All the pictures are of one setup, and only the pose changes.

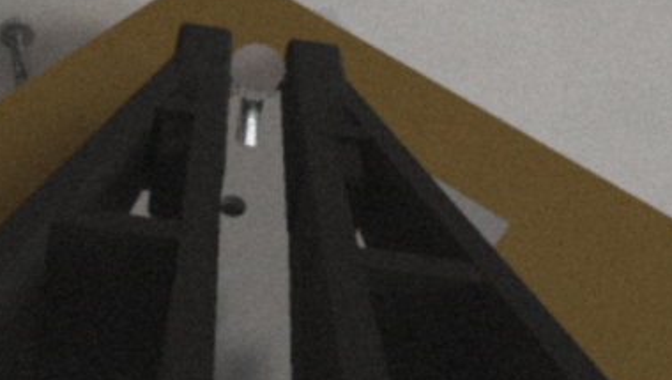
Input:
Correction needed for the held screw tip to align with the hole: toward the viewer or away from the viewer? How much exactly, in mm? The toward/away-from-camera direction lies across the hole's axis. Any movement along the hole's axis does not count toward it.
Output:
away, 3 mm
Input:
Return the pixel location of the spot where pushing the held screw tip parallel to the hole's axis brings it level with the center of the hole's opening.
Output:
(230, 220)

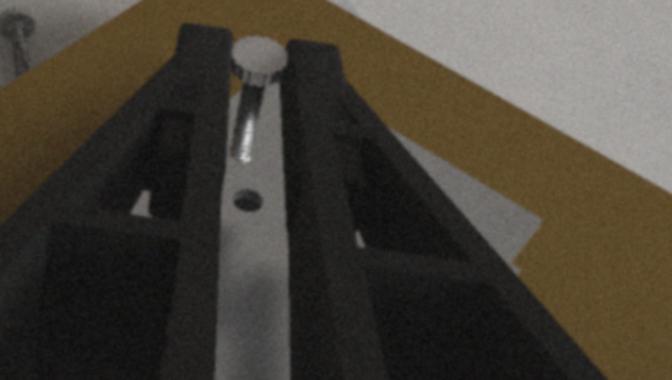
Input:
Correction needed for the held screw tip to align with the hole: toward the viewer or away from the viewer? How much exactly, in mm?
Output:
0 mm
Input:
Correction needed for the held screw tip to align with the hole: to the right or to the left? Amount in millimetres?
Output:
right, 2 mm
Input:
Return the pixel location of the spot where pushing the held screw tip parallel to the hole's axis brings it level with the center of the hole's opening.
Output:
(232, 195)

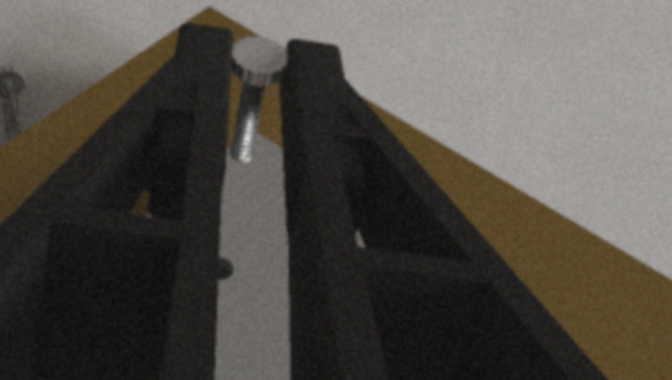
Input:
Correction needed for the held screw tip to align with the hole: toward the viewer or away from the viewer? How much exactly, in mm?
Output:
away, 2 mm
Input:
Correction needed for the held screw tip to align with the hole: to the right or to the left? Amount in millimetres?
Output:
0 mm
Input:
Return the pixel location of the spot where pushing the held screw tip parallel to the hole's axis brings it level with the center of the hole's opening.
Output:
(216, 276)

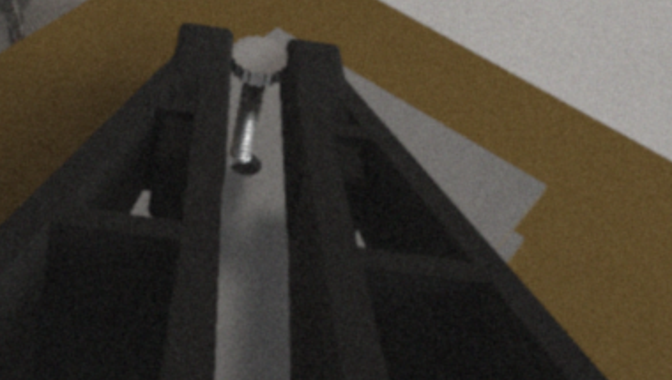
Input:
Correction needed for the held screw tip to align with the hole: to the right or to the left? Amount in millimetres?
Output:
right, 1 mm
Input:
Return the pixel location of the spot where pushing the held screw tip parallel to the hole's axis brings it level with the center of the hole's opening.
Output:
(238, 162)

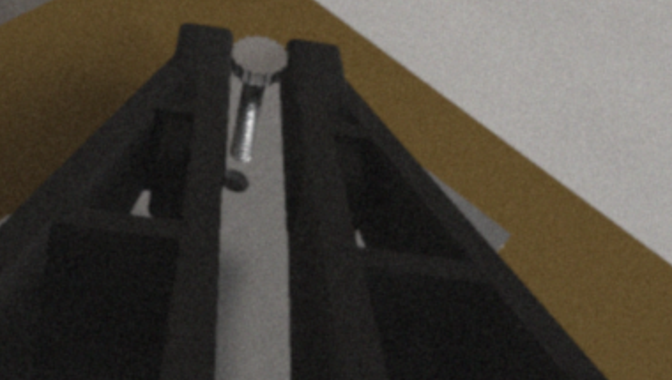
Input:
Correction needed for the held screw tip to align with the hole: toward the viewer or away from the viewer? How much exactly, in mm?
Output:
away, 1 mm
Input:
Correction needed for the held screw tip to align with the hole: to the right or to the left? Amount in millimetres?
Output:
right, 1 mm
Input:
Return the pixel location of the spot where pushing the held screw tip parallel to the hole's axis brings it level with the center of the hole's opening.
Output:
(227, 182)

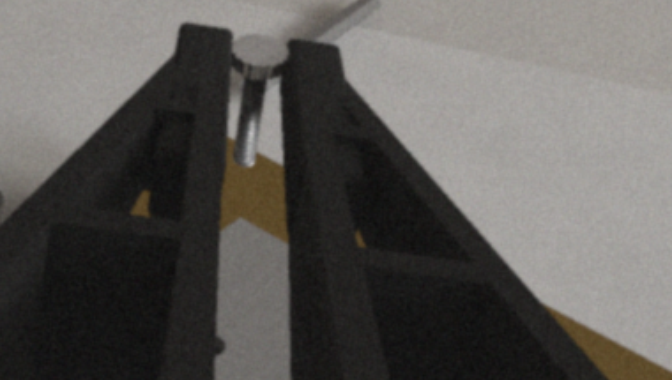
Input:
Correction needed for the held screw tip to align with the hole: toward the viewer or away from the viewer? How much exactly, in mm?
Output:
toward, 3 mm
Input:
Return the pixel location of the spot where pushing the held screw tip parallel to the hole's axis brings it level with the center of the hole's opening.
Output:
(212, 330)

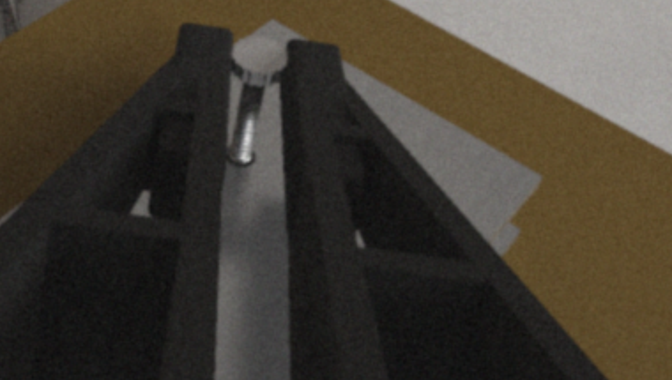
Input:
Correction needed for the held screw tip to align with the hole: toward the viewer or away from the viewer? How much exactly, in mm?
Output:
0 mm
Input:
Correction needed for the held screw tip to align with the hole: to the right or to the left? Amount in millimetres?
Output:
0 mm
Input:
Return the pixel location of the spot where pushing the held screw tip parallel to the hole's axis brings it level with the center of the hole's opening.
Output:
(240, 155)

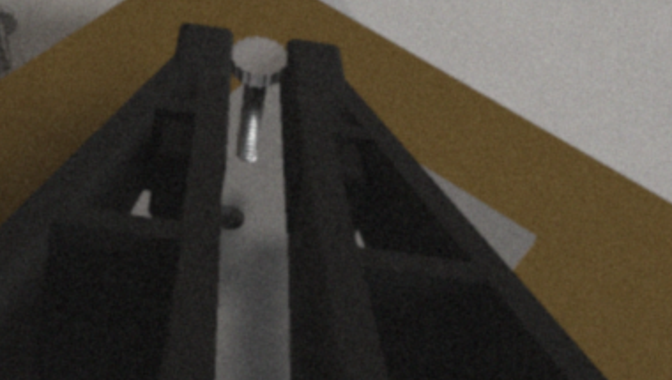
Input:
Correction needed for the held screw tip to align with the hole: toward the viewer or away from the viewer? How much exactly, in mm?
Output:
toward, 7 mm
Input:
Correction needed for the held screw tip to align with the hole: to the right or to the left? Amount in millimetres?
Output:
left, 1 mm
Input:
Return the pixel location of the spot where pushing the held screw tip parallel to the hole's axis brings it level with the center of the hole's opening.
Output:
(241, 178)
